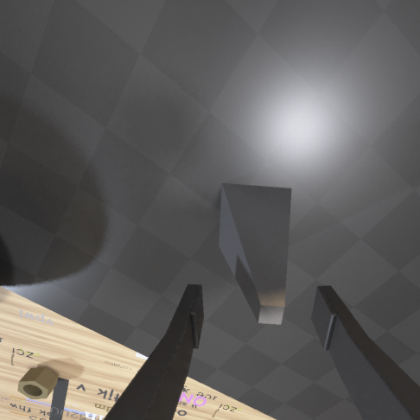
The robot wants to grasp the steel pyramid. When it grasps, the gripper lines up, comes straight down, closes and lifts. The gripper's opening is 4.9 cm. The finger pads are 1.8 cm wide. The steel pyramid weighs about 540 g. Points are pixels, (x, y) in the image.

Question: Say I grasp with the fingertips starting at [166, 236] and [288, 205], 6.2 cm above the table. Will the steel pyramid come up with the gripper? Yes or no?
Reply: No
